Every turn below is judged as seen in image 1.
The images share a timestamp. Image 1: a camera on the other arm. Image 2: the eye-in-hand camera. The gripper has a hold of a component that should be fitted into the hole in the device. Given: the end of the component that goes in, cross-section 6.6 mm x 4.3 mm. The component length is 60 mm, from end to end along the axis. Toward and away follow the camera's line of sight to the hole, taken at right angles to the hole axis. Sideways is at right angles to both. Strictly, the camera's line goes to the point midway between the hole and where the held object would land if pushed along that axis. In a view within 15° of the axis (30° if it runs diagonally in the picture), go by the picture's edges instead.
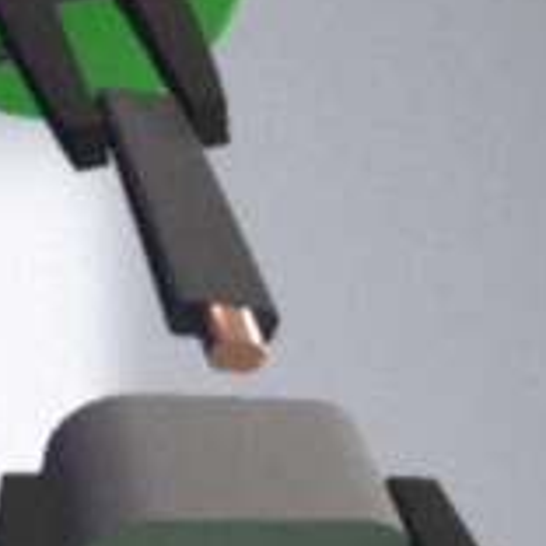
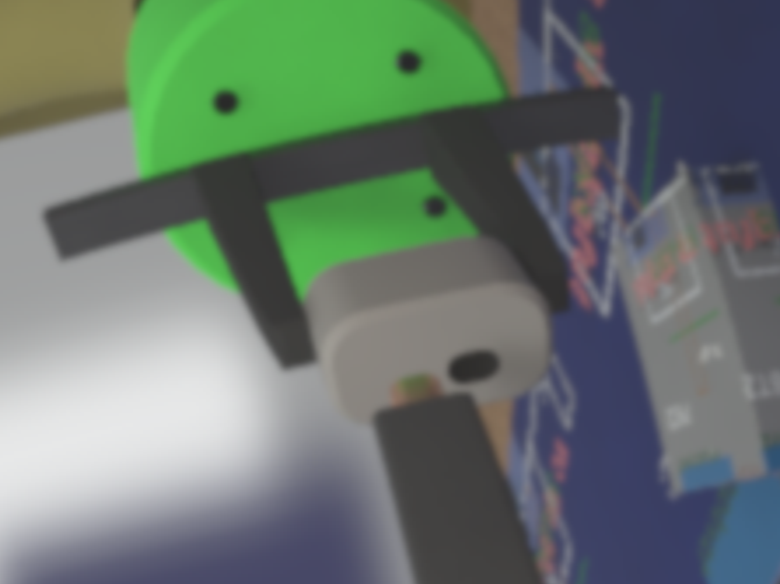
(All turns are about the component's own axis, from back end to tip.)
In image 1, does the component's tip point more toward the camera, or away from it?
Toward

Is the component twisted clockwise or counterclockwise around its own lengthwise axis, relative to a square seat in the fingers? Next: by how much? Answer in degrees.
19° clockwise
